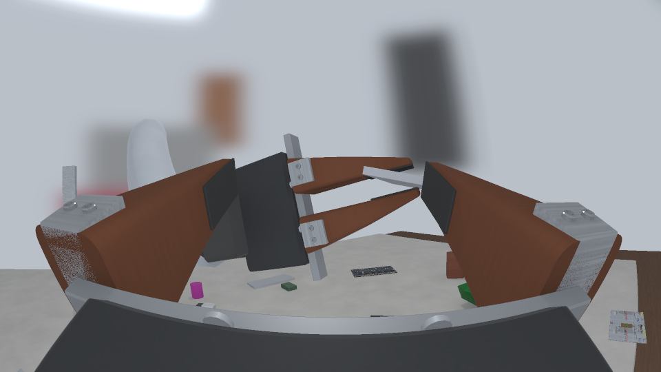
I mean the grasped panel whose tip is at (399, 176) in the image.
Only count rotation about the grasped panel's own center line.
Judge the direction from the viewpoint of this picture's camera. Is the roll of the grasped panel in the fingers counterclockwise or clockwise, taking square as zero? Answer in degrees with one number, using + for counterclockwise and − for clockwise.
-25
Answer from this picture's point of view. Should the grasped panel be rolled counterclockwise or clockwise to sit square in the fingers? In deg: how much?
Counterclockwise, 25°
